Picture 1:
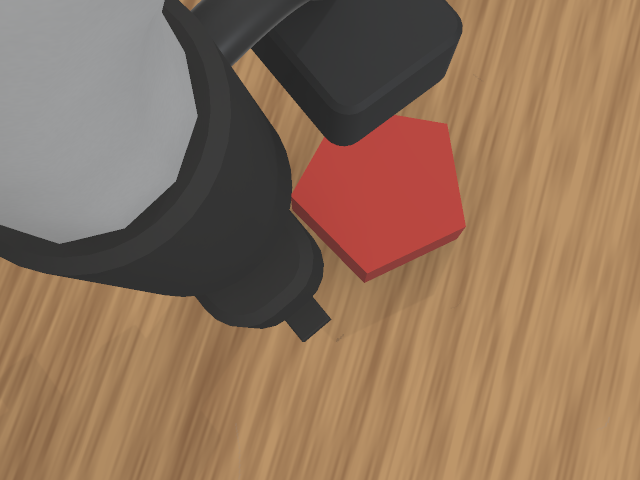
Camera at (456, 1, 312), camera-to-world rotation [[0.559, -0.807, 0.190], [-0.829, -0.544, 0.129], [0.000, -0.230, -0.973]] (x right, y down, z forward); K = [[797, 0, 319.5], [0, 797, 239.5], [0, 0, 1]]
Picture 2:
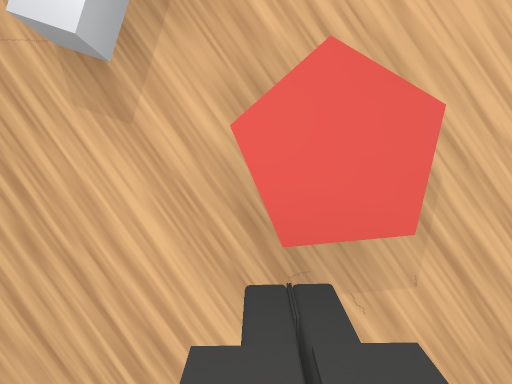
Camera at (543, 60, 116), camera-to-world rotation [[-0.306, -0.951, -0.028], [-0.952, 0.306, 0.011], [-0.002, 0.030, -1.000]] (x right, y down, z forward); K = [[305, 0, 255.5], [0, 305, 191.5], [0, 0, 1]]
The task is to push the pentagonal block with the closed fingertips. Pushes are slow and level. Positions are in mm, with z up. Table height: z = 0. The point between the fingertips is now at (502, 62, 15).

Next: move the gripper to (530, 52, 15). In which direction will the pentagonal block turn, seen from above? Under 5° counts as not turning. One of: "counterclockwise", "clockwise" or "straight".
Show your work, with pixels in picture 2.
The push goes from (288, 300) to (289, 212).
In picture 2, it goes mostly up.
The center of mass is at (332, 153). Projected to the push's height, it's at (336, 151).
The push's line passes left of the center of mass.
Pushing up, left of the center of mass, turns it clockwise.
Answer: clockwise

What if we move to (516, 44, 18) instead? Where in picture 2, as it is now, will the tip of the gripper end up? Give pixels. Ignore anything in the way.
(329, 247)
